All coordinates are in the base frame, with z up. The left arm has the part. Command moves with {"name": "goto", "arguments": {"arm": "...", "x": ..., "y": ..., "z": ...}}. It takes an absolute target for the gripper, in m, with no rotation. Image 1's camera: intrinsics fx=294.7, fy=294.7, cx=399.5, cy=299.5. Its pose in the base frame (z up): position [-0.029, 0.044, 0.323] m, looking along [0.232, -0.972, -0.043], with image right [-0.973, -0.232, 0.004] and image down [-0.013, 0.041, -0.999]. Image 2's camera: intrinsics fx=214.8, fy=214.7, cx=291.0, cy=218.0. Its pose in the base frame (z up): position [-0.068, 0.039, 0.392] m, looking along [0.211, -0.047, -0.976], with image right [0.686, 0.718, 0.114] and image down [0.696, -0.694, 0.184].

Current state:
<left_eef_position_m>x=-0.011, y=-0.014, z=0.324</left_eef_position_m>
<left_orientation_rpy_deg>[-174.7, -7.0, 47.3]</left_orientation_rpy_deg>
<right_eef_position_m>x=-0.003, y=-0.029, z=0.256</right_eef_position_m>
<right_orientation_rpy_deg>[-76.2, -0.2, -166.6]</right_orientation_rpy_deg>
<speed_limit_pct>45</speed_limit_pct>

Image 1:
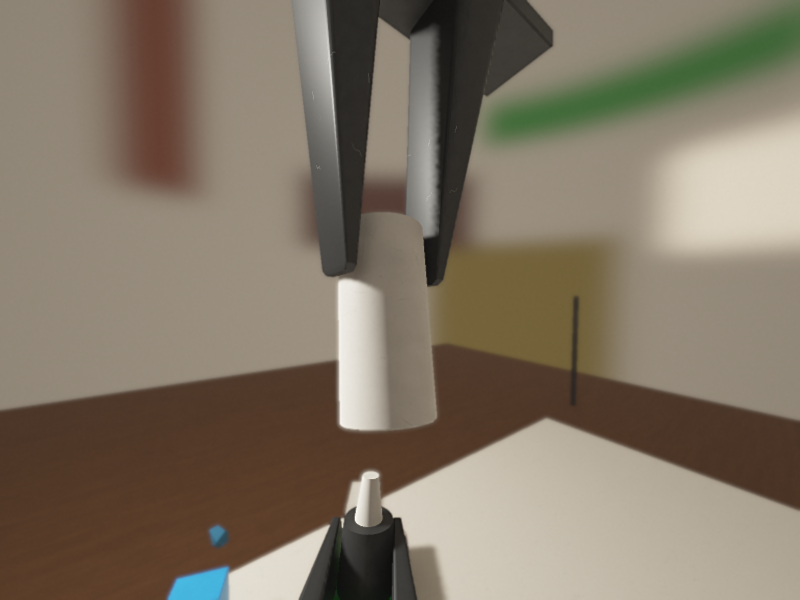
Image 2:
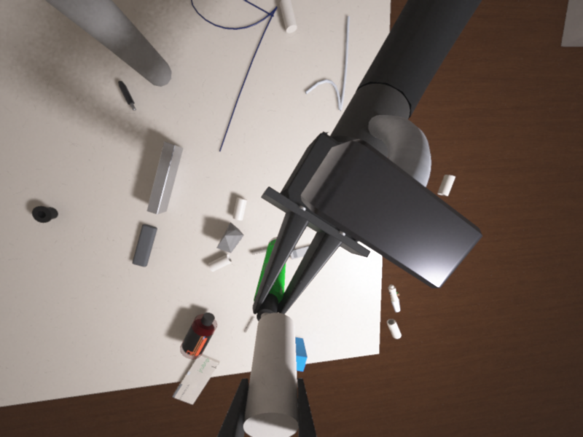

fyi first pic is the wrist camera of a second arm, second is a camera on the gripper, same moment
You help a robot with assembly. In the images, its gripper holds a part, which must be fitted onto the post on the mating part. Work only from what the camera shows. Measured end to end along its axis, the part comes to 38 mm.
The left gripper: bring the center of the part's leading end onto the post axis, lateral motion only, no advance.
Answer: {"name": "goto", "arguments": {"arm": "left", "x": -0.001, "y": -0.036, "z": 0.320}}
